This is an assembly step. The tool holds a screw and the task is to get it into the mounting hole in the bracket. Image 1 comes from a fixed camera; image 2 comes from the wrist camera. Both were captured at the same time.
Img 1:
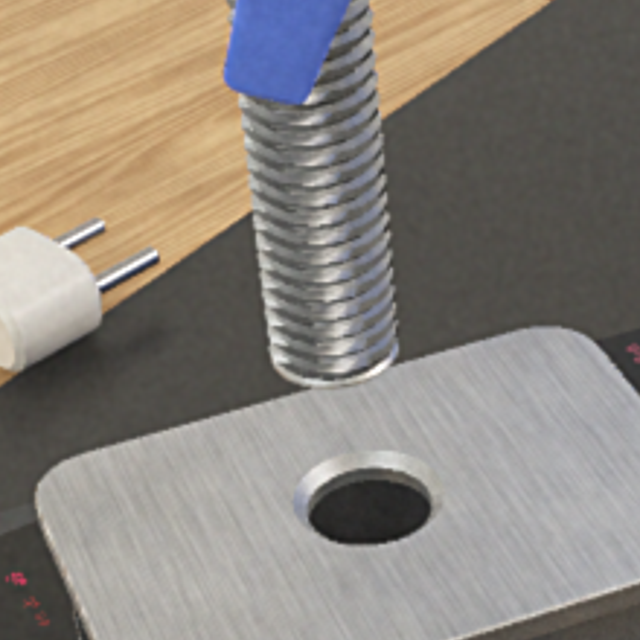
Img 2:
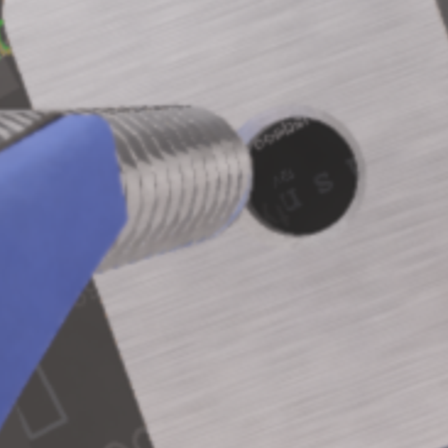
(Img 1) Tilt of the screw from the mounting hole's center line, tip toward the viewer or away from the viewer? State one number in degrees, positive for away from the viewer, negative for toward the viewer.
0
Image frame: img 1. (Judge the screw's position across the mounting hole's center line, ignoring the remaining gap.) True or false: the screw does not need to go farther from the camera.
False
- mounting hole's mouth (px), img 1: [368, 496]
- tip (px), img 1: [335, 353]
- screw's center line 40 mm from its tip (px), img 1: [311, 120]
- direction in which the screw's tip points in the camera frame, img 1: [0.06, 0.78, 0.63]
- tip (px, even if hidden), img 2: [185, 174]
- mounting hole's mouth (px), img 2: [293, 177]
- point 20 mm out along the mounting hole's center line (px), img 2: [241, 188]
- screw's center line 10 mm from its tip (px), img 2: [148, 180]
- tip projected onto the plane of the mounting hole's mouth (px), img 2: [273, 160]
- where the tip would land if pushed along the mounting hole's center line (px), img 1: [350, 511]
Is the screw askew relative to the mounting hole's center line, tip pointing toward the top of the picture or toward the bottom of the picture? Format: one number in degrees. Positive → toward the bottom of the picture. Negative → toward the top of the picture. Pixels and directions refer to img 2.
0
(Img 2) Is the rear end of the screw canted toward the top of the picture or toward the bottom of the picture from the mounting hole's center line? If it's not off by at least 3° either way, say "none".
none
